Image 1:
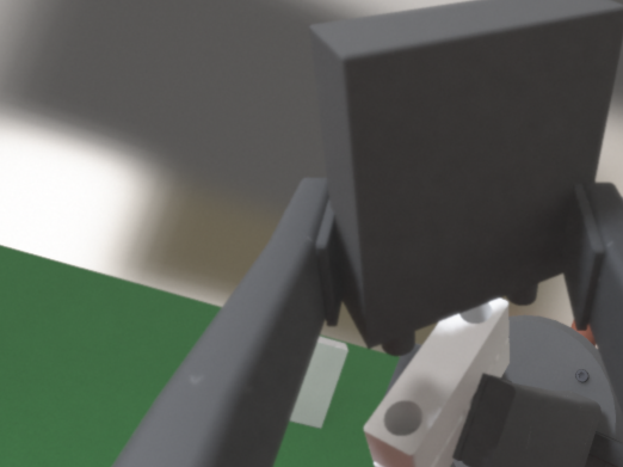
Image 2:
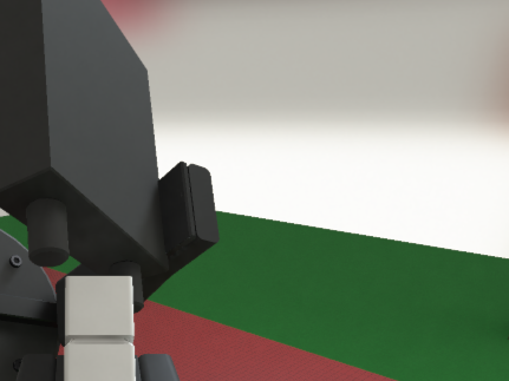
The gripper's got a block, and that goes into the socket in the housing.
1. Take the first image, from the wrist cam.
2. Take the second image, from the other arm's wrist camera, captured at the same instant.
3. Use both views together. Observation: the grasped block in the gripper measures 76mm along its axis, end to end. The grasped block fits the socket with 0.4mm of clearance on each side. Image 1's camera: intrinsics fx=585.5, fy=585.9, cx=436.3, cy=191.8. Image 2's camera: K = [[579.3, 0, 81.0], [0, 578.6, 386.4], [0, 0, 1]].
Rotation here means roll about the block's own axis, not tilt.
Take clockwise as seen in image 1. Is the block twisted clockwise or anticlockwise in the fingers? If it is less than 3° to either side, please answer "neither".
Anticlockwise

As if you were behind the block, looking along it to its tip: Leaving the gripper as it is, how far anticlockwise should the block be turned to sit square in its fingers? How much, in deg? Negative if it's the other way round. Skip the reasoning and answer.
-29
